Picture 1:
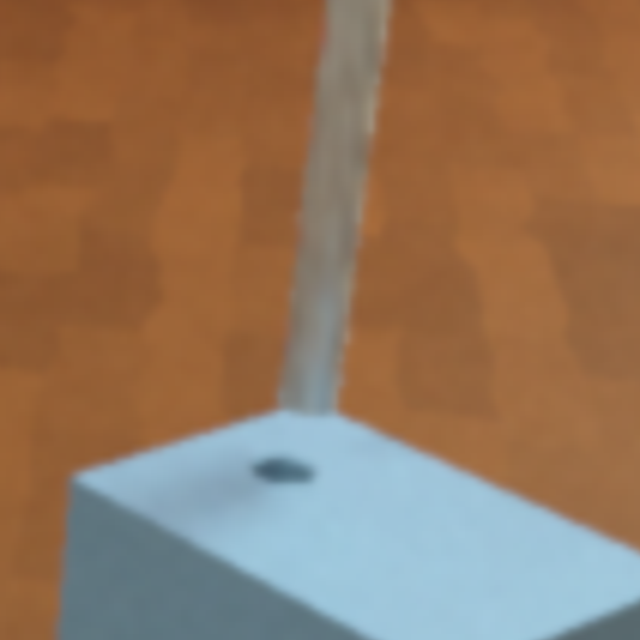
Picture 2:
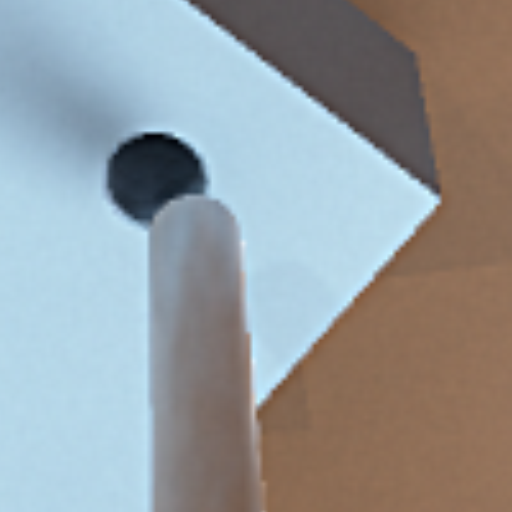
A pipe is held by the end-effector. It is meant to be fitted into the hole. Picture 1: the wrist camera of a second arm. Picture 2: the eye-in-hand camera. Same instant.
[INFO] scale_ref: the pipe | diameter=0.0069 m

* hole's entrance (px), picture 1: (283, 469)
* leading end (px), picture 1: (307, 405)
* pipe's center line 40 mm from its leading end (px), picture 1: (348, 79)
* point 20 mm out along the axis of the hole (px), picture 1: (302, 314)
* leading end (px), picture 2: (194, 238)
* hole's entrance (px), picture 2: (155, 180)
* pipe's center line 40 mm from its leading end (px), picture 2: (206, 476)
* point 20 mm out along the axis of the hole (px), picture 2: (150, 282)
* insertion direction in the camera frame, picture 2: [-0.03, -0.46, 0.89]
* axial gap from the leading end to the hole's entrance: 7.4 mm
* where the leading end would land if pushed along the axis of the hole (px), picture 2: (195, 202)
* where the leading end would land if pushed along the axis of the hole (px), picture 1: (300, 461)

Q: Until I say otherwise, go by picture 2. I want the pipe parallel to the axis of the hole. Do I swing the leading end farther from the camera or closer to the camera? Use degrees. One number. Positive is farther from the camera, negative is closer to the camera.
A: -0.1

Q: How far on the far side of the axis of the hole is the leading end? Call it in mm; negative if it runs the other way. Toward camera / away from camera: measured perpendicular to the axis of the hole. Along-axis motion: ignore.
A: 1.6

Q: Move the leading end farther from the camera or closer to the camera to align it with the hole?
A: closer

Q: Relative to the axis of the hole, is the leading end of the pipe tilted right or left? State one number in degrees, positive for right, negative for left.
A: -1.5
